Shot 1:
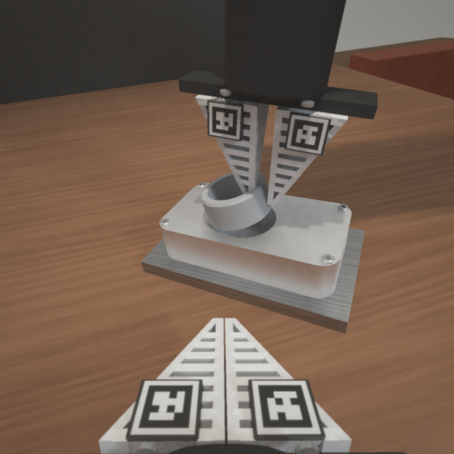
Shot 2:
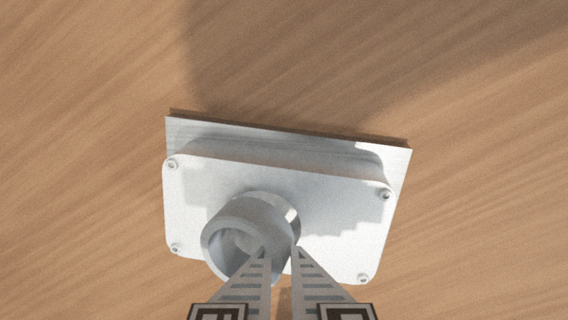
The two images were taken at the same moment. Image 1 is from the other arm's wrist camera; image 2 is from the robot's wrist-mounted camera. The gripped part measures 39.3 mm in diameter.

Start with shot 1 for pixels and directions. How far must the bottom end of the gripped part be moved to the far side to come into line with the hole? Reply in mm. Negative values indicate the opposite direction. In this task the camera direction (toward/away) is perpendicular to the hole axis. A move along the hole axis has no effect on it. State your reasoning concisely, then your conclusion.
Shot 1: leading end at (240, 210), hole at (243, 217)
Shot 2: leading end at (254, 232), hole at (260, 227)
Let g be the gap along the axis, d the offset away from shot 1's camera, and s the offset to the right in shot 1
s ≈ -1.8 mm
In shot 1 it looks 4.4 mm out along the axis: 0.82 g + 0.58 d = 4.4
In shot 2 it looks 3.4 mm out along the axis: 0.59 g - 0.66 d - 0.46 s = 3.4
Solving: g = 5.0 mm, d = 0.6 mm
So: -0.6
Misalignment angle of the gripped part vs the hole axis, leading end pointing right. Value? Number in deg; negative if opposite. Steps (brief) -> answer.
Leading end at (240, 210)
10 mm back along its center line: (235, 196)
If it were straight, that would be at (239, 196)
The difference has a component of 3.7 px left
At about 1.7 px/mm, that's 3.7 / 1.7 = 2.2 mm
Its tail end leans asin(2.2 / 10) = 13° that way, so its leading end points right
So: 13
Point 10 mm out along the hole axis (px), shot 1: (242, 203)
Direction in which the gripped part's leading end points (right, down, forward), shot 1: [0.30, 0.79, 0.54]
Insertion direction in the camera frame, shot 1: [0.08, 0.80, 0.60]
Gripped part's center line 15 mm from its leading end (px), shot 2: (240, 253)
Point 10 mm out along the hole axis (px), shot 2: (256, 239)
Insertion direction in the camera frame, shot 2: [0.11, -0.37, 0.92]
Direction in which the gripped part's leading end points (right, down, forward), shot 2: [0.32, -0.38, 0.87]
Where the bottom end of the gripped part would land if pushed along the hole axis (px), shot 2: (256, 226)
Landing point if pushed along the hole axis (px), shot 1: (240, 217)
